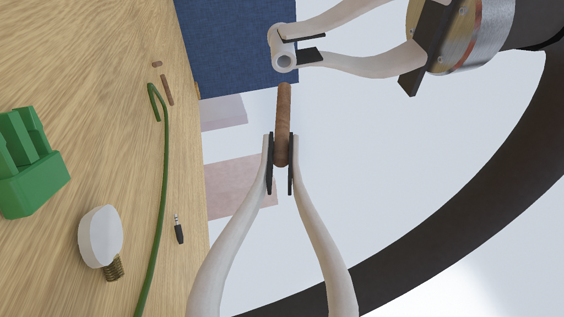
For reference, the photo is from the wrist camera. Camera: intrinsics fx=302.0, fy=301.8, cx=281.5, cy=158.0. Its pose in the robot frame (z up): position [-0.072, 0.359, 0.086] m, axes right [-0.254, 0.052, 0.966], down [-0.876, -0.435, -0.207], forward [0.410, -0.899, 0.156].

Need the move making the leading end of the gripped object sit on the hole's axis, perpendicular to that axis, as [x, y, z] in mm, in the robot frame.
[0.8, 4.6, 1.0]

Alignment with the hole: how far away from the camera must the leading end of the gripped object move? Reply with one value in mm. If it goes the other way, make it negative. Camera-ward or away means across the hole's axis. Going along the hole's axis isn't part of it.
-5

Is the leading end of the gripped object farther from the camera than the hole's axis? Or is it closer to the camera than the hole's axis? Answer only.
Farther

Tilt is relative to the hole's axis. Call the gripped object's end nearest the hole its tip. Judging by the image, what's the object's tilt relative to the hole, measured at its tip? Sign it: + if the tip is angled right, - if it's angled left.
6.8°

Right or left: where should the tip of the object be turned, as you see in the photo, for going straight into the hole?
left

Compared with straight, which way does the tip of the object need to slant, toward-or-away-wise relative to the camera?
Away from the camera

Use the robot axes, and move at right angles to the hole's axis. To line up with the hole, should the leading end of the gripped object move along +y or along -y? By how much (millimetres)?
+y, 5 mm

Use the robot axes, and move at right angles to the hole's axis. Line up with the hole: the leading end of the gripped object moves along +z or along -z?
+z

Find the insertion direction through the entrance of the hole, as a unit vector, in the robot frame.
[0.96, -0.22, 0.19]

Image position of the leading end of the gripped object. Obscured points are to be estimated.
[284, 85]

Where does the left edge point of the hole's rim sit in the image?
[277, 63]

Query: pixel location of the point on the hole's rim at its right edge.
[291, 61]

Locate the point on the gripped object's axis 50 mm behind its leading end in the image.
[280, 156]

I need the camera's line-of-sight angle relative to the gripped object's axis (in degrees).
43.5°

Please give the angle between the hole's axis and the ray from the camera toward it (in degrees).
34.4°

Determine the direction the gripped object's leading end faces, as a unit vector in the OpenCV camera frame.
[0.04, -0.84, 0.54]

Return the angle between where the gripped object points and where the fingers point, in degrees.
0.0°

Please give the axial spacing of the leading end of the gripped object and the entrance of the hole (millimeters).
17 mm

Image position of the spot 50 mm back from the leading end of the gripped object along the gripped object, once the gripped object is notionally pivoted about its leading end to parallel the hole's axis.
[292, 151]

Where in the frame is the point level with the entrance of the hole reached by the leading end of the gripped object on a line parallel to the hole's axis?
[282, 69]
